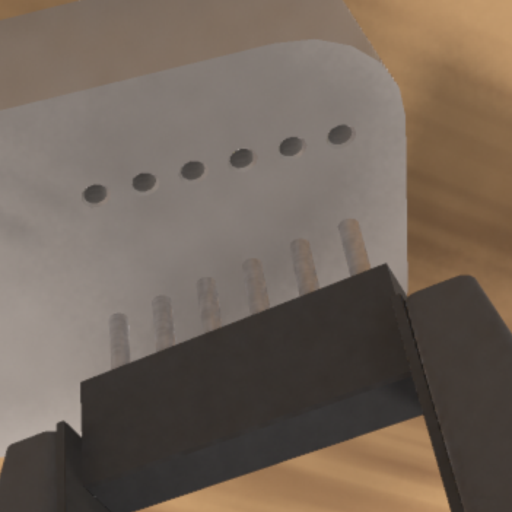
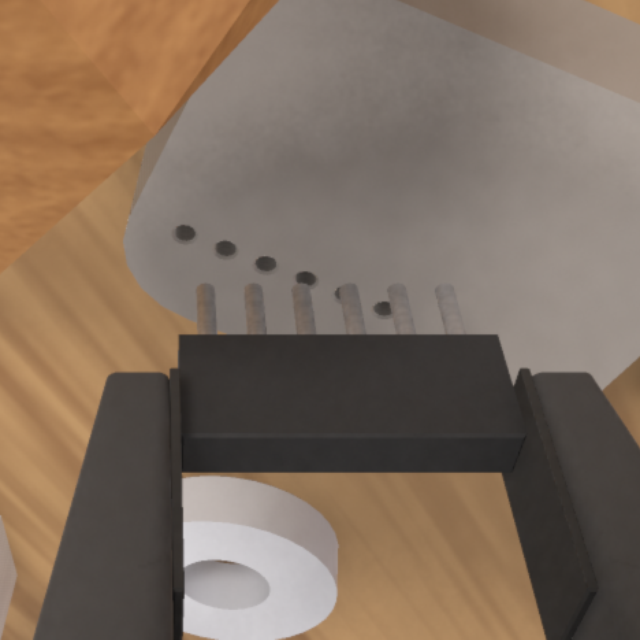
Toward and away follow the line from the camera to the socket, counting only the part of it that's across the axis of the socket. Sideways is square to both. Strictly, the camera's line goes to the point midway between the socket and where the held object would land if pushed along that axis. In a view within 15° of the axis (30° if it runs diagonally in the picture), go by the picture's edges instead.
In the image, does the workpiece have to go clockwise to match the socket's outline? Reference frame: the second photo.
Yes.
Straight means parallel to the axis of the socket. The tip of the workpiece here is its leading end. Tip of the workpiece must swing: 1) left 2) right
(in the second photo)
2
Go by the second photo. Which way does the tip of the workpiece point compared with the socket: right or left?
Left
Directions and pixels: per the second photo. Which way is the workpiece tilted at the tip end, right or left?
Left
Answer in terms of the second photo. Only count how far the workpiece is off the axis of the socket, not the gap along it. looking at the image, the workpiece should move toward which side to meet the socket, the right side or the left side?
the left side
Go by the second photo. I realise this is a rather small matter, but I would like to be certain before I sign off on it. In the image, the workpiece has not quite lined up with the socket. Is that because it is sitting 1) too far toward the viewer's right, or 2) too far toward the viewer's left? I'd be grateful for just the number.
1
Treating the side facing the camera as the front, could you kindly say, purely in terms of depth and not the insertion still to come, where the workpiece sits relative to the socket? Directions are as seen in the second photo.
In front of it
